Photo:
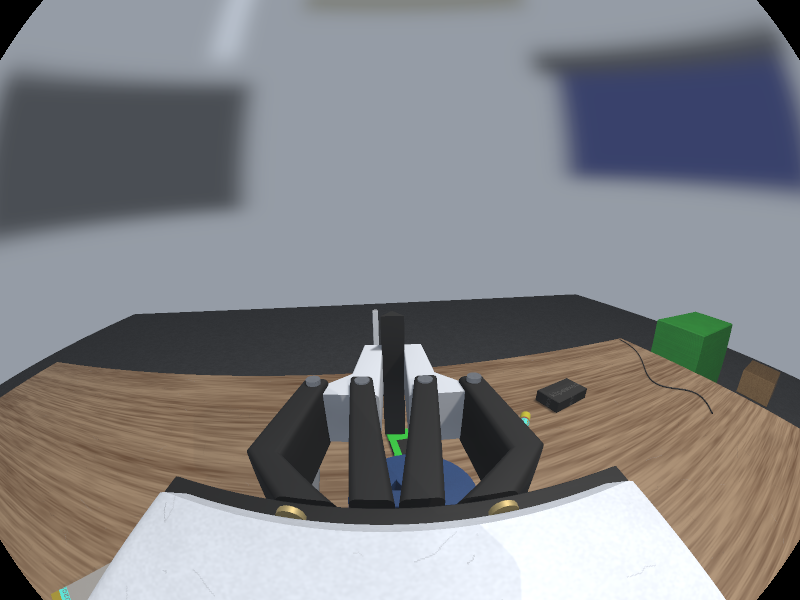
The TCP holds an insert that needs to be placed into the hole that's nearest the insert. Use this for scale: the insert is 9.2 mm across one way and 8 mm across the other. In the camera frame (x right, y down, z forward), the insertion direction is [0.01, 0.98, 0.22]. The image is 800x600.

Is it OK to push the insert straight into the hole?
Yes. It's lined up and straight, so guide it straight in.
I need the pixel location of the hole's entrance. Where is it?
(396, 486)
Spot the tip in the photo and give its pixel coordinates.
(394, 430)
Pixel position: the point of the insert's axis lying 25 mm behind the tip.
(393, 386)
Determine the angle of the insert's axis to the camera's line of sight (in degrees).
51
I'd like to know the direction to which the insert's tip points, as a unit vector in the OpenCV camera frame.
[0.01, 0.98, 0.22]
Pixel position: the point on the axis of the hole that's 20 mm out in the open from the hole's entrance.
(395, 462)
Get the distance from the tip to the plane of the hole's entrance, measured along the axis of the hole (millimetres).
41.3
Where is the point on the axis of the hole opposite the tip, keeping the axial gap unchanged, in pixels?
(394, 430)
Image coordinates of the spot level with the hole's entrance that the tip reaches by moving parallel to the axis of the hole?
(396, 486)
